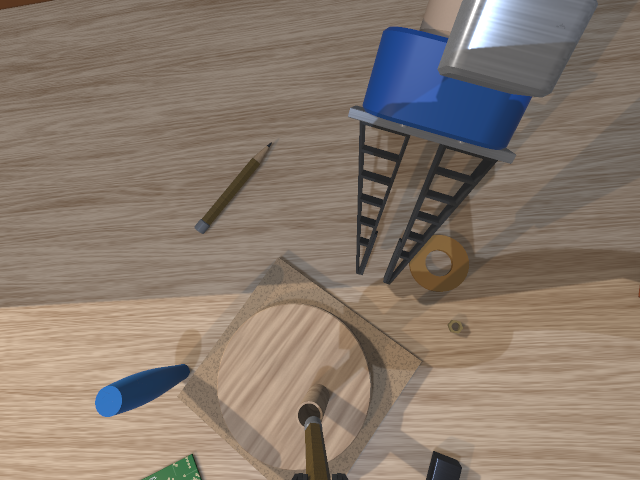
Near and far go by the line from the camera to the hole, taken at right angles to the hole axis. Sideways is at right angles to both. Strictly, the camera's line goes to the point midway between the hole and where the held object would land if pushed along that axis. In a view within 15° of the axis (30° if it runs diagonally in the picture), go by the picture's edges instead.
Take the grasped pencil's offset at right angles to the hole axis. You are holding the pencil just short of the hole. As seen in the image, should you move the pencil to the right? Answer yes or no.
No

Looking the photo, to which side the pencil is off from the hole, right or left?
Right

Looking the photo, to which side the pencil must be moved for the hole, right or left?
Left

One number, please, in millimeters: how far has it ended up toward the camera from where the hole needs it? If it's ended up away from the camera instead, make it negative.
-2.9 mm

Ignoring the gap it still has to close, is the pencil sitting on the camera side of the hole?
No

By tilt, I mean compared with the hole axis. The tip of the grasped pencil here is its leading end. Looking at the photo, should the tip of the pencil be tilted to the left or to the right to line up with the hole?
To the right.

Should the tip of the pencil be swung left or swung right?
It should be swung right.
